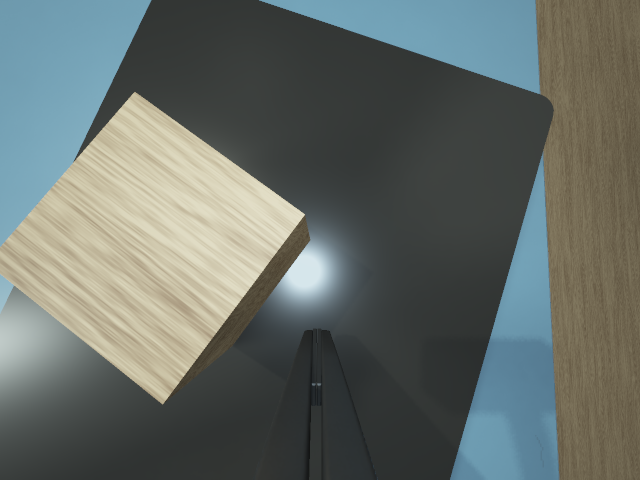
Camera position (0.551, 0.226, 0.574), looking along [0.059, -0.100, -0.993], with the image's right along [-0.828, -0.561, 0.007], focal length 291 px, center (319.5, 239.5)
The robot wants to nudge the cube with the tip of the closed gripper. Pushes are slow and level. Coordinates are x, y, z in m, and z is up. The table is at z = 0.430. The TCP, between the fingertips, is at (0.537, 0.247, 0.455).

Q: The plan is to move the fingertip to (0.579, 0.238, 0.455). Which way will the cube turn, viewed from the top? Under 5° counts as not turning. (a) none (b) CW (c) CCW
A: c
